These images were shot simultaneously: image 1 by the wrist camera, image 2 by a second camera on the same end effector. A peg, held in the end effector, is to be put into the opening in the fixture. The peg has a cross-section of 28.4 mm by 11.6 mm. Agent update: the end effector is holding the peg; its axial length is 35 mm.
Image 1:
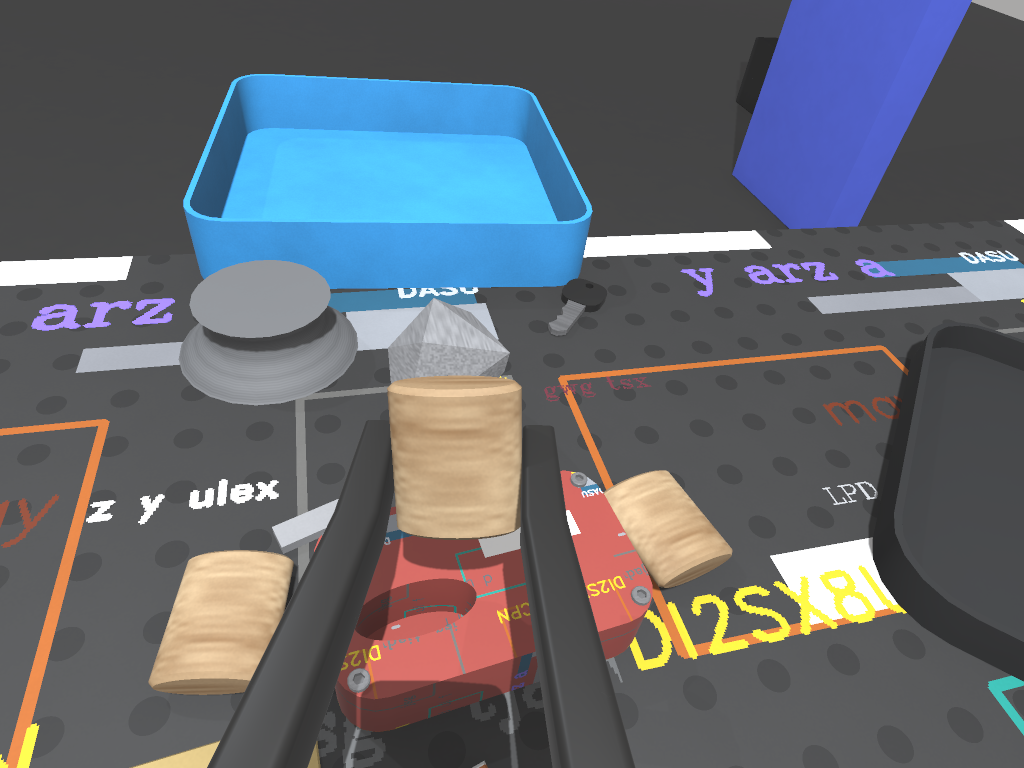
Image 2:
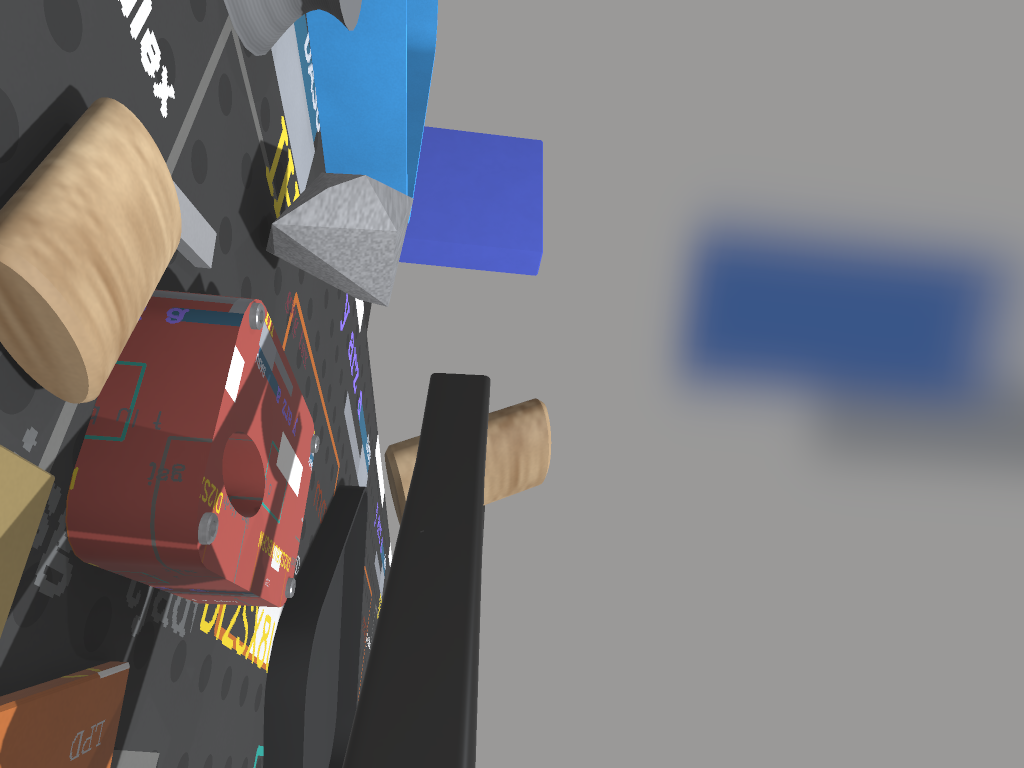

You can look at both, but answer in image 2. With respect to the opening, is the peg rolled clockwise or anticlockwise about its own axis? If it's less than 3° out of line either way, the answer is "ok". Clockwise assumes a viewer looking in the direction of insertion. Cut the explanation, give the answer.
clockwise
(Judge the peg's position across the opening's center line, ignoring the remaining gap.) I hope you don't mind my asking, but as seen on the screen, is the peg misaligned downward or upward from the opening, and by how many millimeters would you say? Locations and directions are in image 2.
Downward, 1 mm
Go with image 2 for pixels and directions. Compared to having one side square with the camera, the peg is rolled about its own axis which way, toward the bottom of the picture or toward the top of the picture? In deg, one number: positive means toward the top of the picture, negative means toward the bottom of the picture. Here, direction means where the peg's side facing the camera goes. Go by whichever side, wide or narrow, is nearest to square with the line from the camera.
+35
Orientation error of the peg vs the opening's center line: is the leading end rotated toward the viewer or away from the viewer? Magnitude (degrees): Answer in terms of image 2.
toward, 10°
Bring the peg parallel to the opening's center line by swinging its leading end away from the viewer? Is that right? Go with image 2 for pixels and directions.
yes
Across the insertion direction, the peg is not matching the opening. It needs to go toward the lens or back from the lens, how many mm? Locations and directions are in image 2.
Toward the lens, 10 mm.
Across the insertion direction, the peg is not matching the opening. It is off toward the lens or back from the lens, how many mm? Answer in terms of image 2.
Back from the lens, 10 mm.
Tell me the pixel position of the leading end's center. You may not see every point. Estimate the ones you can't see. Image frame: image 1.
(459, 529)
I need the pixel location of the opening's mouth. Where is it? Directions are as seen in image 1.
(416, 608)
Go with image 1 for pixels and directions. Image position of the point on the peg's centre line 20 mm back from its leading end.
(456, 448)
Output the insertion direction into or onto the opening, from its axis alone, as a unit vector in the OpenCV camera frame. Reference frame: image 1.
[-0.10, 0.73, 0.67]
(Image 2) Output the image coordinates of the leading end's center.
(394, 493)
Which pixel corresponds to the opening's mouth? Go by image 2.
(246, 476)
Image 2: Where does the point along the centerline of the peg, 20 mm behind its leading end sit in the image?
(480, 463)
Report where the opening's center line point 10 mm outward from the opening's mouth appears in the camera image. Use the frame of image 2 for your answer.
(298, 479)
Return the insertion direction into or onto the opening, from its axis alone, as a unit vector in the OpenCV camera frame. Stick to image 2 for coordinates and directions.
[-0.99, -0.08, -0.10]
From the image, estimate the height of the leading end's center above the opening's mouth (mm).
28 mm
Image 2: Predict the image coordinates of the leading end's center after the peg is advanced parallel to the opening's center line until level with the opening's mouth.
(259, 484)
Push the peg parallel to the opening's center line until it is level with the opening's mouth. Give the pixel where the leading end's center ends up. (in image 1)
(454, 592)
